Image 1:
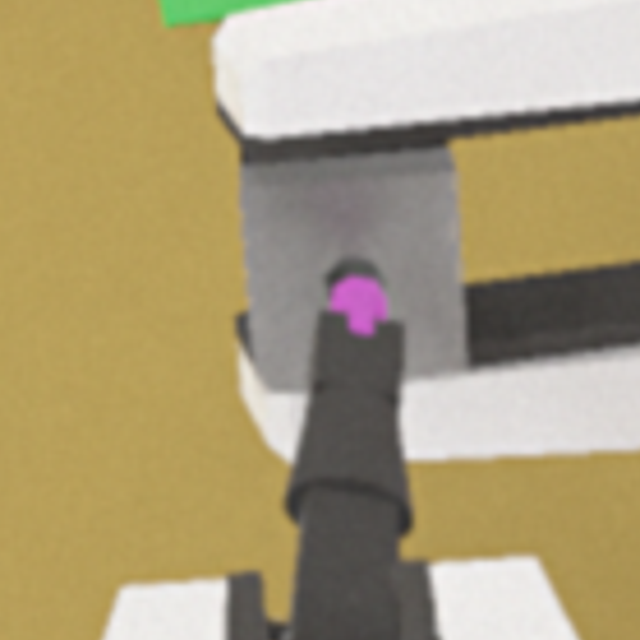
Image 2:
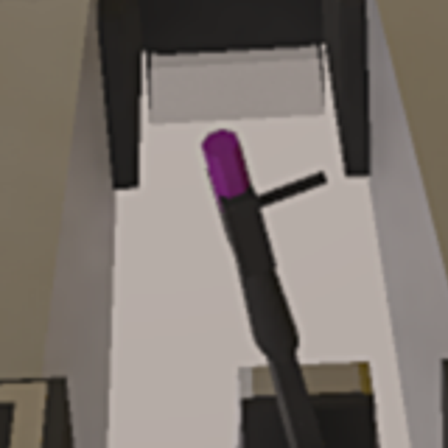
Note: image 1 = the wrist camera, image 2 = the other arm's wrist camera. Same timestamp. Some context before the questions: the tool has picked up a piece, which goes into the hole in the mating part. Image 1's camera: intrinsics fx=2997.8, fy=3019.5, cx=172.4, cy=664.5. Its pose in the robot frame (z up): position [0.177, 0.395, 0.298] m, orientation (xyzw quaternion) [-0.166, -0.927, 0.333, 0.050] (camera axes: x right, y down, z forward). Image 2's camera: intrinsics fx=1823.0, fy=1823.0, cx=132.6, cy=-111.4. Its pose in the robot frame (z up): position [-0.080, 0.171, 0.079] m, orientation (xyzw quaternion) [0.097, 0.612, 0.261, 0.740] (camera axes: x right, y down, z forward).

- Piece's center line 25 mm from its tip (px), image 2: (261, 288)
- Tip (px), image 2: (220, 142)
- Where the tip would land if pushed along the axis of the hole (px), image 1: (353, 261)
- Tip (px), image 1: (358, 301)
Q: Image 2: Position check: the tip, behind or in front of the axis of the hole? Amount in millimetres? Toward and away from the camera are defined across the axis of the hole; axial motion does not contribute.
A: 0.0 mm
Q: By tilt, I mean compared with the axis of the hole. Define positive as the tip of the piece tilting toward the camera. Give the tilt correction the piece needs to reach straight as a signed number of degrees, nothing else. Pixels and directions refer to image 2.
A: -4
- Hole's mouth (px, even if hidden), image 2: (234, 64)
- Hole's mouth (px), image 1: (354, 285)
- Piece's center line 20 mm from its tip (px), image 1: (352, 421)
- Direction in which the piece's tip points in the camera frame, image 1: [0.07, -0.55, 0.84]
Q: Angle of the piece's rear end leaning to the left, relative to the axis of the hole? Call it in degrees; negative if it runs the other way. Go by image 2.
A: -9
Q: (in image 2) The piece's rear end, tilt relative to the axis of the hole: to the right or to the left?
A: Right
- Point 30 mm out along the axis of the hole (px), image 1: (369, 405)
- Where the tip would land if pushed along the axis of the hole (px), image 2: (214, 65)
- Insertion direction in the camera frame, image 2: [-0.08, -0.83, -0.55]
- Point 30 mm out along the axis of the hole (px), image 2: (246, 264)
